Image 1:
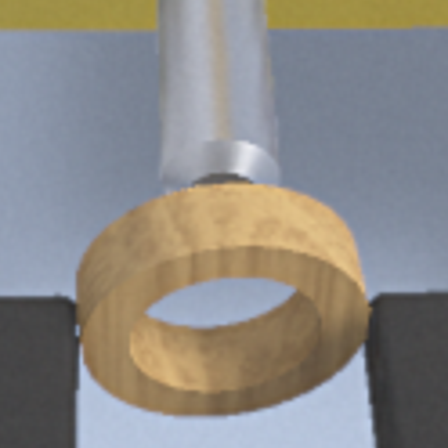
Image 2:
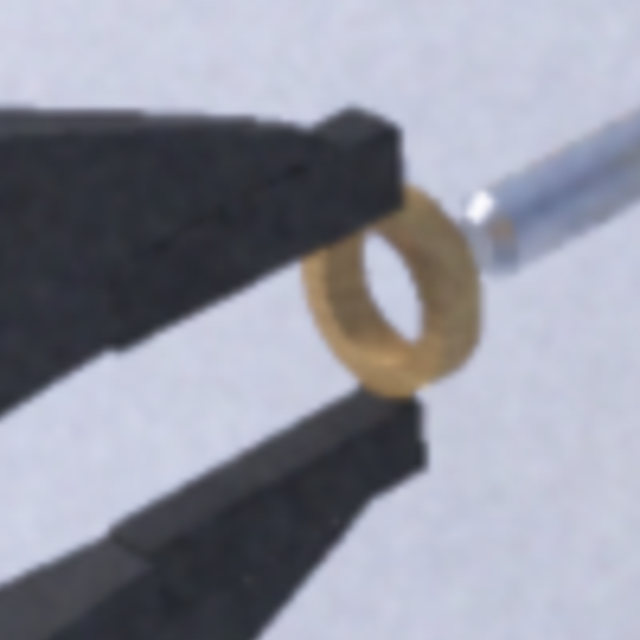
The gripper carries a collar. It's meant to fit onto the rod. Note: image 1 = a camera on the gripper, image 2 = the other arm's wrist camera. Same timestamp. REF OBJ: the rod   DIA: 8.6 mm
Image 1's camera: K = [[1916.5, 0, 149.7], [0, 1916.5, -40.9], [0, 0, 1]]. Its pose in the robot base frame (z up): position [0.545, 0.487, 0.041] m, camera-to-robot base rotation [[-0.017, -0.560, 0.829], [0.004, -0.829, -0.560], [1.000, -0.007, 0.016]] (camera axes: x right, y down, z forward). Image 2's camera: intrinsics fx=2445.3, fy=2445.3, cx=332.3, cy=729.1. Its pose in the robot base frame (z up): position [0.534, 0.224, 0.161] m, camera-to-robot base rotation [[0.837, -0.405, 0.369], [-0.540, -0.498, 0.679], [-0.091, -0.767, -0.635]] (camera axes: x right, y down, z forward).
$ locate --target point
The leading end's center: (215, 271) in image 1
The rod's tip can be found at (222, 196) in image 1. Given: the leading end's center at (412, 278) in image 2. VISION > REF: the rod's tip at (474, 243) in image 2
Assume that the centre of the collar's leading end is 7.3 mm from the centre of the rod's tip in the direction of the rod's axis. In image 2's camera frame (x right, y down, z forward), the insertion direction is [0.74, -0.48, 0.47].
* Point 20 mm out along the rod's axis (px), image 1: (235, 437)
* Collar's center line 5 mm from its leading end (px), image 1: (225, 331)
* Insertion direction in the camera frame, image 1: [-0.02, -0.68, 0.73]
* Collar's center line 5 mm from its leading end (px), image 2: (373, 295)
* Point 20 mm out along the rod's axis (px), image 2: (315, 328)
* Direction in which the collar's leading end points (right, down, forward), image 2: [0.74, -0.42, 0.53]
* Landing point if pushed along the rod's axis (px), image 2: (468, 248)
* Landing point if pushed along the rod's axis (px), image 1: (211, 189)
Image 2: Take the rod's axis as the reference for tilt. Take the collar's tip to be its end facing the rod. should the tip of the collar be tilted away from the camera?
no
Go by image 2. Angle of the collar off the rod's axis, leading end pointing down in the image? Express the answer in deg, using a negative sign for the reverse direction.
3
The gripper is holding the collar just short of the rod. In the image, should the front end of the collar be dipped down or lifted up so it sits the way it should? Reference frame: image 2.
up
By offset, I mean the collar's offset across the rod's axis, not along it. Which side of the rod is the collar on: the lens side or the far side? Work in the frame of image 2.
the far side
